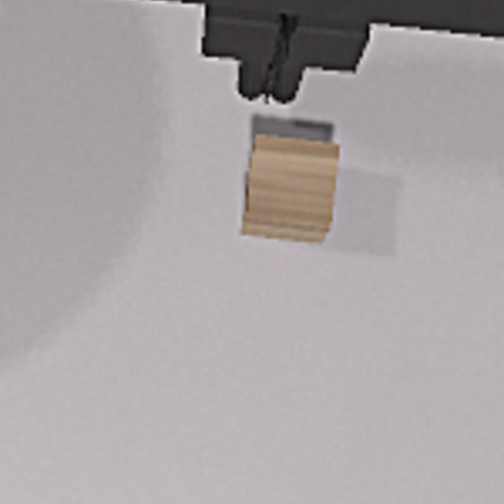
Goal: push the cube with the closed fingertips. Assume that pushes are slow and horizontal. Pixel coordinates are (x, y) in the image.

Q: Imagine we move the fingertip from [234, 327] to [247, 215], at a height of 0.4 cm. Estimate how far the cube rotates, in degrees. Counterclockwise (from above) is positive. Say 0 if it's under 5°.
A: -35
